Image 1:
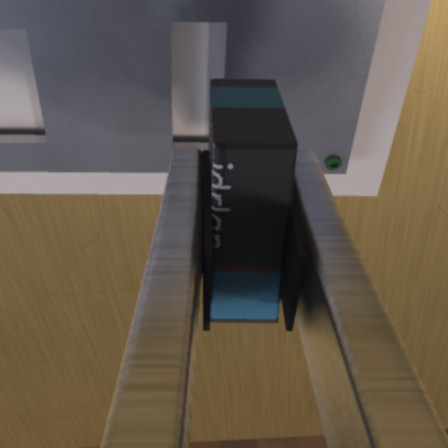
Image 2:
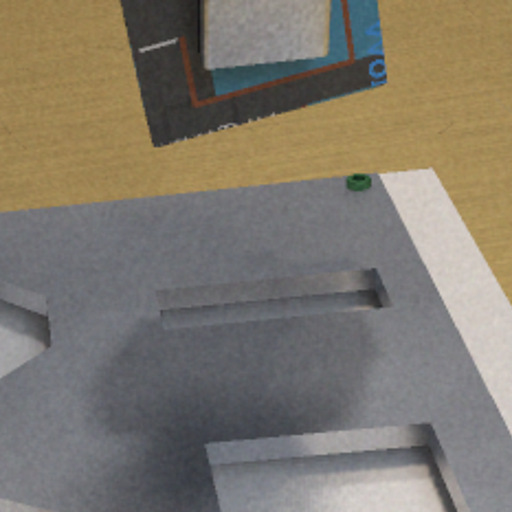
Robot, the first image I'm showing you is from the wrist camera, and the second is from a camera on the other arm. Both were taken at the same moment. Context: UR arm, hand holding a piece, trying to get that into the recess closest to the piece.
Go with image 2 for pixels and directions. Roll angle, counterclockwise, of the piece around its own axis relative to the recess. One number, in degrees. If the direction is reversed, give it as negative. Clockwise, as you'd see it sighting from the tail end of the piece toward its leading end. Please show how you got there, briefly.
Across its leading end, its midline runs from (154, 132) to (374, 71)
Matched to the recess, that would run from (154, 132) to (374, 71)
So it's rolled about 0°
=> 0
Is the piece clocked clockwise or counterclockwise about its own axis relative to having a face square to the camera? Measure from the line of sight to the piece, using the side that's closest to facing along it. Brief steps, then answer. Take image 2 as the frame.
Across its leading end, its midline runs from (154, 132) to (374, 71)
Square to the camera, that would run from (153, 128) to (375, 75)
So it's rolled about 5° counterclockwise
=> Counterclockwise
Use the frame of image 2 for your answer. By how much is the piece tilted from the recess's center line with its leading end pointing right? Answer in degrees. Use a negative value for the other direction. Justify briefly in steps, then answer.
Leading end at (262, 102)
10 mm back along its center line: (254, 54)
If it were straight, that would be at (263, 52)
The difference has a component of 9.1 px left
At about 5.35 px/mm, that's 9.1 / 5.35 = 1.7 mm
Its tail end leans asin(1.7 / 10) = 10° that way, so its leading end points right
=> 10
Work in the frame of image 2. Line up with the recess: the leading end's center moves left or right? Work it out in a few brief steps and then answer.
Leading end at (262, 102), recess at (271, 298)
Gap along the axis ≈ 37.2 mm
Pushed straight in, it lands at (260, 274)
Its miss has a component of 11.6 px left
Scale that way ≈ 4.96 px/mm
Offset = 11.6 / 4.96 = 2.3 mm
=> Right
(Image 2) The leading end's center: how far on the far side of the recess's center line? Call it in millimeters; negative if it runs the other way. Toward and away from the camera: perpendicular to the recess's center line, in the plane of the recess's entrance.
10.4
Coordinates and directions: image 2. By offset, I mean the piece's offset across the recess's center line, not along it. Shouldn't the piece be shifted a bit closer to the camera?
Yes
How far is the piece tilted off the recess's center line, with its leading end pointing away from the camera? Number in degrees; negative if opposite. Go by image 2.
2
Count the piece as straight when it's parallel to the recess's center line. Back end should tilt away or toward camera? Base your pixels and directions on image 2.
away
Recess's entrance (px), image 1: (197, 91)
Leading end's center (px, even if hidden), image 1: (237, 159)
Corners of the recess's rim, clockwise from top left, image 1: (170, 21), (227, 22), (221, 150), (172, 150)
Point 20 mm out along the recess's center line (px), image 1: (197, 126)
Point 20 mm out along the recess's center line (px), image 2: (273, 207)
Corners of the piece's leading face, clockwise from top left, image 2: (150, 118), (366, 58), (382, 85), (158, 147)
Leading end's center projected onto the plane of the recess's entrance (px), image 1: (231, 90)
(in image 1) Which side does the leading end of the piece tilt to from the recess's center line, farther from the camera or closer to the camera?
Farther
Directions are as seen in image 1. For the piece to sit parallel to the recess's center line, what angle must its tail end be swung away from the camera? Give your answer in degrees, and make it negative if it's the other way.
10
